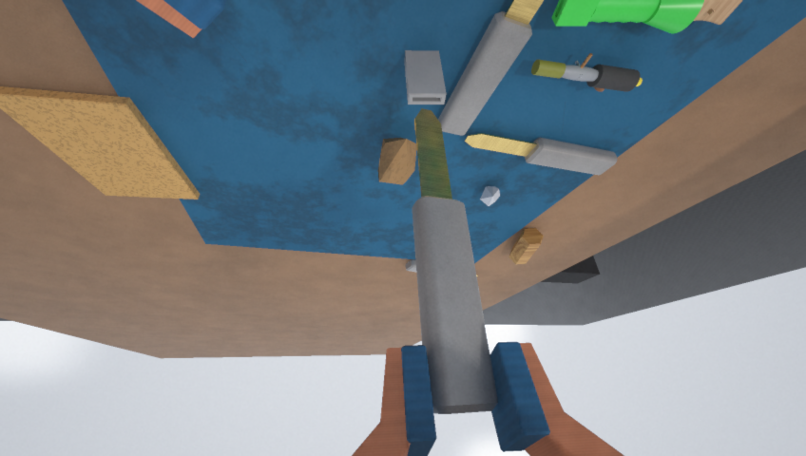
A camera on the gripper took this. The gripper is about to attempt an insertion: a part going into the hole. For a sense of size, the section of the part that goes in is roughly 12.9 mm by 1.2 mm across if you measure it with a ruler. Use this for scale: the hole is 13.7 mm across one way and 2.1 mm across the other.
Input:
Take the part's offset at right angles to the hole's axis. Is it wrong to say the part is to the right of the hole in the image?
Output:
Yes
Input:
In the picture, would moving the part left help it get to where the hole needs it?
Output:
No
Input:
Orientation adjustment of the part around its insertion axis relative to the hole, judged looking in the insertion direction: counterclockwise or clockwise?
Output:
counterclockwise
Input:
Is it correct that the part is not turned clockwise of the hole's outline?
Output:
No
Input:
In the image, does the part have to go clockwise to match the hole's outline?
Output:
No.
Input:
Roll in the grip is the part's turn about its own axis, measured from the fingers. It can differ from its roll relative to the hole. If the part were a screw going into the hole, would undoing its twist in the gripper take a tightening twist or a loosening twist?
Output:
It would take a loosening twist of 15 degrees.
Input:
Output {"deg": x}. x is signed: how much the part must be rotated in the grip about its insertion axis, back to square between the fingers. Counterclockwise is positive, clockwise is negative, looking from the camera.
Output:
{"deg": 15}
